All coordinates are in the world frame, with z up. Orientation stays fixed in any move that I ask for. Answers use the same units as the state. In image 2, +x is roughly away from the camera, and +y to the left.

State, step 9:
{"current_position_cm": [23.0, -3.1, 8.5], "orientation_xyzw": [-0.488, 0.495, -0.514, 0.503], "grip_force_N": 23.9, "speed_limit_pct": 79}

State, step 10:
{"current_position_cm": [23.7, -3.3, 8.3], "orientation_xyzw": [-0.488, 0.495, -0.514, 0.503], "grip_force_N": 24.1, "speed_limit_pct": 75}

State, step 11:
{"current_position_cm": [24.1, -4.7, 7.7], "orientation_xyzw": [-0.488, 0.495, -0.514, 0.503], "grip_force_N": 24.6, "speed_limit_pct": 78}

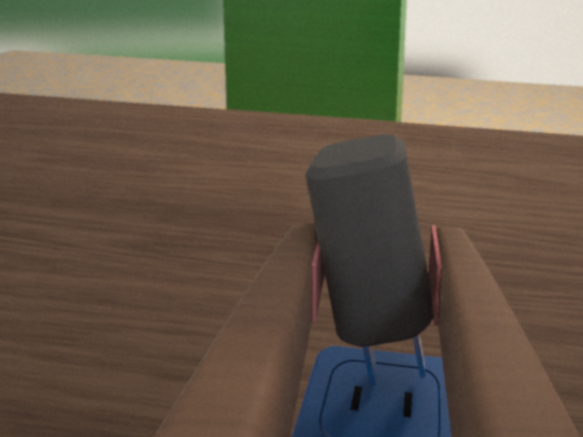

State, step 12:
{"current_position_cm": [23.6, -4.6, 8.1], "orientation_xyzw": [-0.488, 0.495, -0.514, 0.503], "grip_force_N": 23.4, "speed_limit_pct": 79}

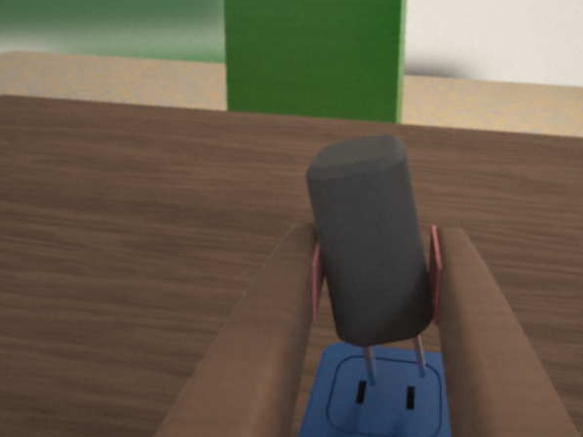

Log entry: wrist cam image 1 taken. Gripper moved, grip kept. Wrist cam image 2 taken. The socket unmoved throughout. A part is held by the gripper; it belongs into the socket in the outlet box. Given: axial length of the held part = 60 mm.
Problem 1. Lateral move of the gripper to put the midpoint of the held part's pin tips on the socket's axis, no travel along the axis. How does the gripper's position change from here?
[-0.1, 0.3, 0.0]

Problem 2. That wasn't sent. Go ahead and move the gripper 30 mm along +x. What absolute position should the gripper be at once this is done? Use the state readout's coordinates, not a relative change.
[26.6, -4.6, 8.1]

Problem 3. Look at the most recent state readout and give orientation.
[-0.488, 0.495, -0.514, 0.503]
